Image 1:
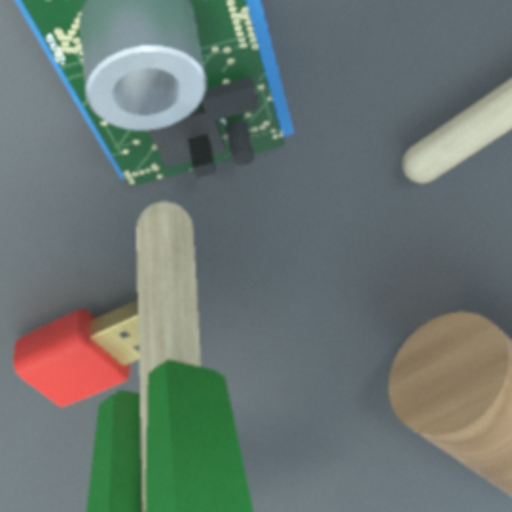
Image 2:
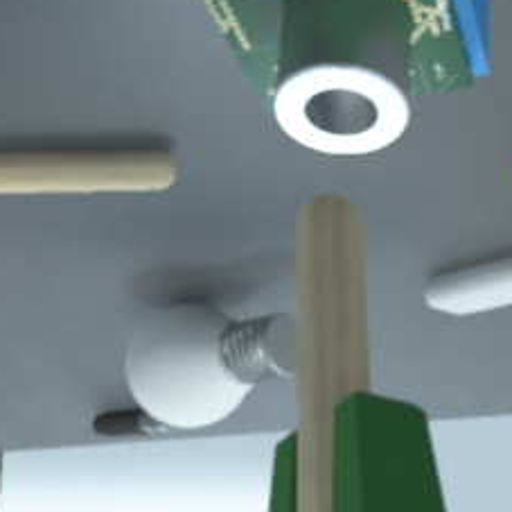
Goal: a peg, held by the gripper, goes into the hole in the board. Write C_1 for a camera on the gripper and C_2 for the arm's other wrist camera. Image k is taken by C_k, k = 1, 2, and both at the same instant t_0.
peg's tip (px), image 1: [163, 207]
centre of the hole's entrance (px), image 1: [147, 92]
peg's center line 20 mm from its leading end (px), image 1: [169, 350]
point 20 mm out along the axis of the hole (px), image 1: [165, 220]
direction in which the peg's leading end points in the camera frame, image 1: [-0.06, -0.89, 0.45]
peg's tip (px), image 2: [328, 200]
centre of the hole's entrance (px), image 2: [341, 113]
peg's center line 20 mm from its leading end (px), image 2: [333, 373]
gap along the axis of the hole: 15.0 mm
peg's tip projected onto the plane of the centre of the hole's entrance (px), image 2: [337, 87]
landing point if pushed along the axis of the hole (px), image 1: [150, 115]
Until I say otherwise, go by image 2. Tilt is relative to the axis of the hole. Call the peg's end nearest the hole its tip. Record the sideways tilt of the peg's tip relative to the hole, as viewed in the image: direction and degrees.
Left, 5°
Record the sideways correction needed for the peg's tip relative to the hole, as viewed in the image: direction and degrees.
Right, 5°
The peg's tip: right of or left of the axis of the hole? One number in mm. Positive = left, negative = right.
0.7
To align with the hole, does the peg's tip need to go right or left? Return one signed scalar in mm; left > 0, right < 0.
-0.7
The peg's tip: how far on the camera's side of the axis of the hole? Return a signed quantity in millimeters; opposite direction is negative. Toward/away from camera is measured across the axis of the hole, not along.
4.4
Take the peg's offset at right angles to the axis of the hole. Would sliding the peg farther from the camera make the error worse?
No
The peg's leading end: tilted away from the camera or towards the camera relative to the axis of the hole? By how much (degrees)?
away, 1 degree
